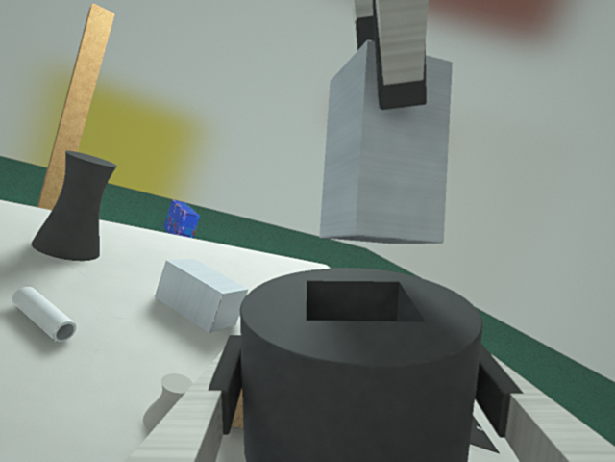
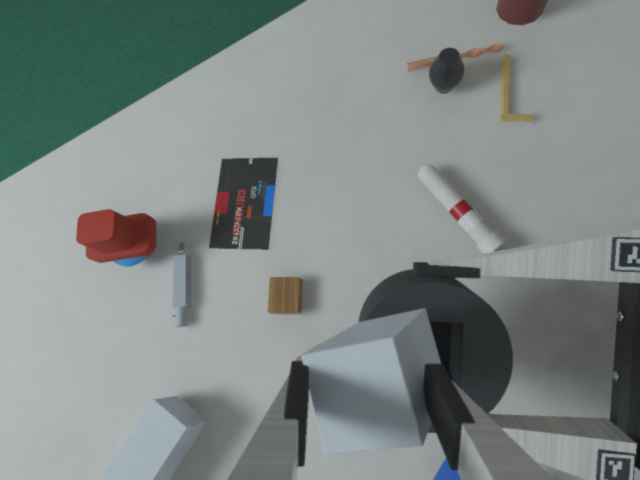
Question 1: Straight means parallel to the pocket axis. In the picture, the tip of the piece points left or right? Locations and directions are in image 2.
right
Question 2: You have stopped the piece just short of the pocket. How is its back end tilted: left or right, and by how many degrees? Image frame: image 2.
Left, 14°
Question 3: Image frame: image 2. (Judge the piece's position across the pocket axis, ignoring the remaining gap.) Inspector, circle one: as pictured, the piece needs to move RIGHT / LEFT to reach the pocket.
Right
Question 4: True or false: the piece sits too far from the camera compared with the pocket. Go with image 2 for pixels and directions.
False
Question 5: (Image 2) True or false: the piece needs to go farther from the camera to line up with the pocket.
True
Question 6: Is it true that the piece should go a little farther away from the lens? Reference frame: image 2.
Yes
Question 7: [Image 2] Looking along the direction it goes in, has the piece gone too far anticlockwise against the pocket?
Yes
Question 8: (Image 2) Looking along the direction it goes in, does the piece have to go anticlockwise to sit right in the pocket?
No
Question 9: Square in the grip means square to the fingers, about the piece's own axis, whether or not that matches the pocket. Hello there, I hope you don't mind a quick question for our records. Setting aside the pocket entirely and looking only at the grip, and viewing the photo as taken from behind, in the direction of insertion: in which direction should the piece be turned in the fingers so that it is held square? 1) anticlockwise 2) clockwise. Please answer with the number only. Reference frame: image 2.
2
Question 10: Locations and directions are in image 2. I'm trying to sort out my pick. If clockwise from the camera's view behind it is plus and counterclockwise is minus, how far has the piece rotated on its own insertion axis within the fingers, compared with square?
-17°
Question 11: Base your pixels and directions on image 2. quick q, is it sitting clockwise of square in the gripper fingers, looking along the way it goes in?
no
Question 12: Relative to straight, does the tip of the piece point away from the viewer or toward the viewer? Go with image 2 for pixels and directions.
away
